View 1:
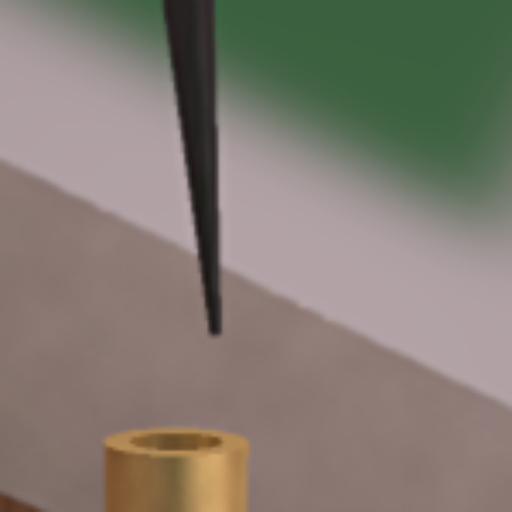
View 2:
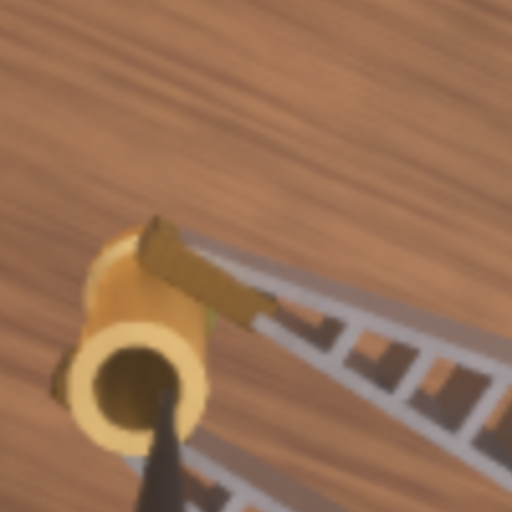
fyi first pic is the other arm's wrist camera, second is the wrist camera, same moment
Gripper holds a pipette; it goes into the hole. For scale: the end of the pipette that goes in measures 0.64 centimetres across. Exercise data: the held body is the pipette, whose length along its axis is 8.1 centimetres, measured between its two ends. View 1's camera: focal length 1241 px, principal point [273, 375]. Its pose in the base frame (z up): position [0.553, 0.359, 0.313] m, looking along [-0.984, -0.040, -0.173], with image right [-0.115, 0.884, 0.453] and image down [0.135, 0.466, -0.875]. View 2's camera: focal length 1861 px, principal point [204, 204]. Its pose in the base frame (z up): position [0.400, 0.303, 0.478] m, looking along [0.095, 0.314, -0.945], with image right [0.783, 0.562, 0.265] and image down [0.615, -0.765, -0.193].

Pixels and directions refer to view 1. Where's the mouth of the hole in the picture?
[176, 441]

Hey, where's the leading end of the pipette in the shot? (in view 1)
[215, 334]

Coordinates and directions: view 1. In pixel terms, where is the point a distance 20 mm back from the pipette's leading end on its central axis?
[199, 137]

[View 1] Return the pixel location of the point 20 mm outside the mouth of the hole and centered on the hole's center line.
[178, 251]

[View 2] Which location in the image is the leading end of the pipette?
[167, 394]

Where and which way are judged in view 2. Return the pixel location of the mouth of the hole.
[137, 389]

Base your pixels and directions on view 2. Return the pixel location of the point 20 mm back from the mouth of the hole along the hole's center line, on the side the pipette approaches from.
[128, 441]

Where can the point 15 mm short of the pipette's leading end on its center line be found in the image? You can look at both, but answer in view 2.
[164, 452]

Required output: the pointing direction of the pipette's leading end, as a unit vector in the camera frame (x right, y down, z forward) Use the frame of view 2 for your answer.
[0.00, -0.27, 0.96]

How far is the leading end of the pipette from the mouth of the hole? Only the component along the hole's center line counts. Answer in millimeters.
11.6 mm

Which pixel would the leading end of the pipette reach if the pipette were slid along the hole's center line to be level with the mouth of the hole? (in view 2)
[170, 367]

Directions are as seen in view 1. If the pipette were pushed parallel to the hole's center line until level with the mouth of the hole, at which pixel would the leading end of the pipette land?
[213, 445]

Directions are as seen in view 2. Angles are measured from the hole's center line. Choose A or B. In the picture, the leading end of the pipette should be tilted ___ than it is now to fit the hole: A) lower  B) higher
A

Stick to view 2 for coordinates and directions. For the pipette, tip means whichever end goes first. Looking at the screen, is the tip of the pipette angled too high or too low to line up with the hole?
Too high

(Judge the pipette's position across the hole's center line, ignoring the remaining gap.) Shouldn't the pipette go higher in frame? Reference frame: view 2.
No

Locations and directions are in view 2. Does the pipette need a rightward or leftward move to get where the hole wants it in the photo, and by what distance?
Leftward, 3.6 mm

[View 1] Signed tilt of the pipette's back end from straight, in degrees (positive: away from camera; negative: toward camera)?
-3.4°

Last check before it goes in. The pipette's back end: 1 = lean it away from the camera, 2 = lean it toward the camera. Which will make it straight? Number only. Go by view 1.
1

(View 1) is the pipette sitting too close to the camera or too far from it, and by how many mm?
too close to the camera, 2.0 mm
